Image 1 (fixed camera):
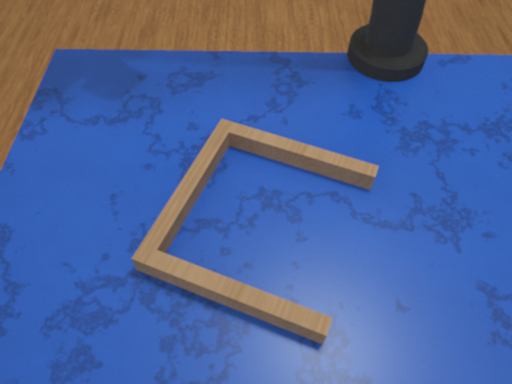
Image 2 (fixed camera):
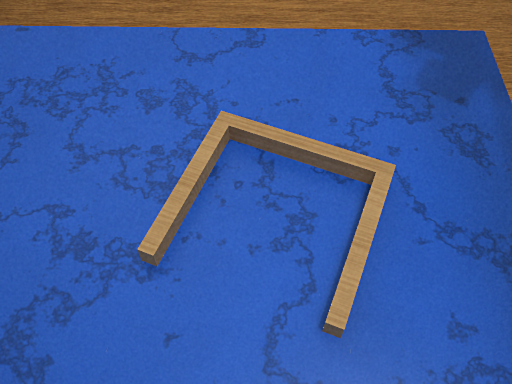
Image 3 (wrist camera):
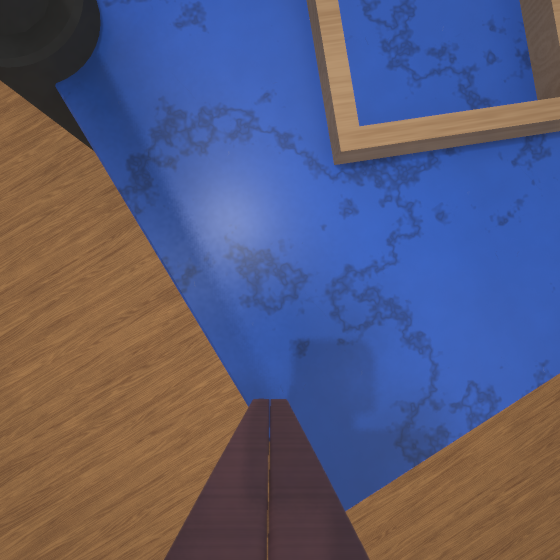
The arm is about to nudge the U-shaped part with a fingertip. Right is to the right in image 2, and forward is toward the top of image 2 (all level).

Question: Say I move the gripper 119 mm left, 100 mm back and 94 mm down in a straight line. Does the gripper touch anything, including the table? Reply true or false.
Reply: true
